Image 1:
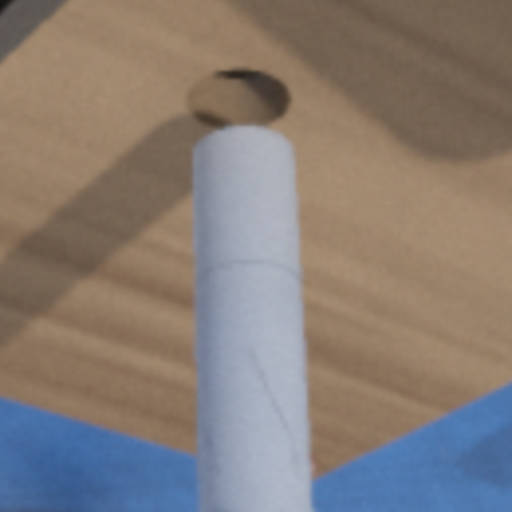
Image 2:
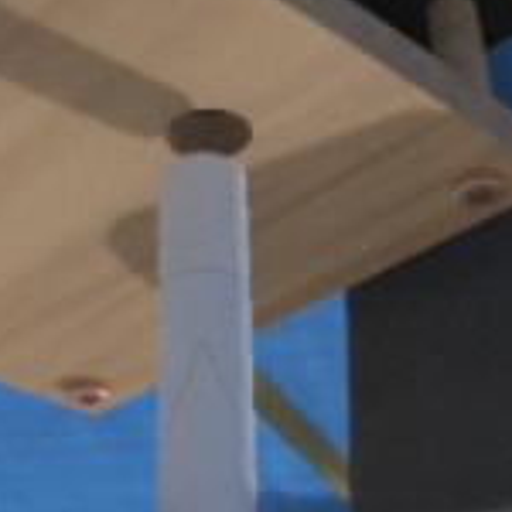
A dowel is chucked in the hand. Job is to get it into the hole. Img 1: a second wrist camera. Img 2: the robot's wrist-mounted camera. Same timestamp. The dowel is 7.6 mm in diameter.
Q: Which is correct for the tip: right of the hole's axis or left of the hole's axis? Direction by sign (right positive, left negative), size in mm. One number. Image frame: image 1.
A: +0.2
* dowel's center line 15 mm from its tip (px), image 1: (249, 328)
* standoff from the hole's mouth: 4.0 mm
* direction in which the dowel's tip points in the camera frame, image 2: [0.01, -0.91, 0.42]
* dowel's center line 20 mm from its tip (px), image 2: (205, 382)

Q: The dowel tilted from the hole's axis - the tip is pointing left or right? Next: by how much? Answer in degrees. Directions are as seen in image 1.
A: 0 degrees
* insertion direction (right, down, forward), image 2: [0.00, -0.91, 0.42]
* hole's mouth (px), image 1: (238, 100)
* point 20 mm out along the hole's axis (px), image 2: (215, 336)

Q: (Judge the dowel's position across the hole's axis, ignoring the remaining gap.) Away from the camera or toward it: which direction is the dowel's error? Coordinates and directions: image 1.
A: Away from the camera.

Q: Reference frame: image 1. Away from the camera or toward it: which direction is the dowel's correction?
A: Toward the camera.
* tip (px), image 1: (242, 150)
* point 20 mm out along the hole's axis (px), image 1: (246, 334)
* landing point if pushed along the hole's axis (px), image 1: (241, 106)
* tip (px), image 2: (201, 173)
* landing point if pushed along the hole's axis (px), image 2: (200, 136)
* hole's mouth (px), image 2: (208, 135)

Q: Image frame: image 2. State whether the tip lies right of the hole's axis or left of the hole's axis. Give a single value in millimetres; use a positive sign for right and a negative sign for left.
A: -0.7
